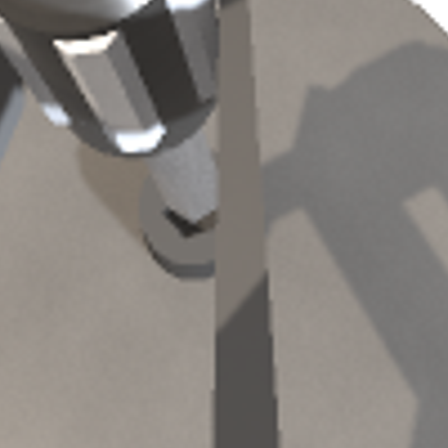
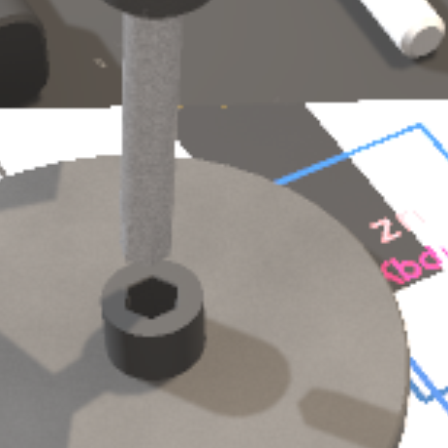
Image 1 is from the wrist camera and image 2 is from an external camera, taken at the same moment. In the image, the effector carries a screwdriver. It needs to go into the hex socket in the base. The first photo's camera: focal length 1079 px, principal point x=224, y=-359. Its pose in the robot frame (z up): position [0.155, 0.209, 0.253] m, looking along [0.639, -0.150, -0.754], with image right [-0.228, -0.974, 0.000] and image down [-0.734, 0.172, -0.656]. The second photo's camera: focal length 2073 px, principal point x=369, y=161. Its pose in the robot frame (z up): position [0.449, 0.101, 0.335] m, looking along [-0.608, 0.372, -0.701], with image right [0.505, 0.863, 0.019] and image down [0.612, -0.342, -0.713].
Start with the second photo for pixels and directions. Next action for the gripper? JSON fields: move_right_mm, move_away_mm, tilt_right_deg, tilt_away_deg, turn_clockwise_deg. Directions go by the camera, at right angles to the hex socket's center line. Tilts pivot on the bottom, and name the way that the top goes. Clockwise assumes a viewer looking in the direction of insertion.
{"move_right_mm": 0.6, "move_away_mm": -0.9, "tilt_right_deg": -5, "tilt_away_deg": -2, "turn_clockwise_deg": 14}
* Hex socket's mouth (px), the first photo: x=192, y=204
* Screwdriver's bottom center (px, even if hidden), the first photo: x=193, y=192
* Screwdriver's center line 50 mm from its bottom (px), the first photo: x=153, y=98
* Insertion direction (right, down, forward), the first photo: [0.00, 0.66, 0.75]
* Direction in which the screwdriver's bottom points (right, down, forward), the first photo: [0.09, 0.64, 0.76]
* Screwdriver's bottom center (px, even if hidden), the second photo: x=145, y=251
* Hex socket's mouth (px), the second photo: x=152, y=297
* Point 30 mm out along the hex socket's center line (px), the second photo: x=143, y=184
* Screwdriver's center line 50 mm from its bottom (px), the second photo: x=152, y=39
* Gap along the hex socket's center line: 11.8 mm
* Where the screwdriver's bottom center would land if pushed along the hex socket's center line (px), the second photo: x=148, y=293
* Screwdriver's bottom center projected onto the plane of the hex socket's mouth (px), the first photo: x=195, y=210
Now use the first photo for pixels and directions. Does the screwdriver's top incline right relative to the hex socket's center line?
No
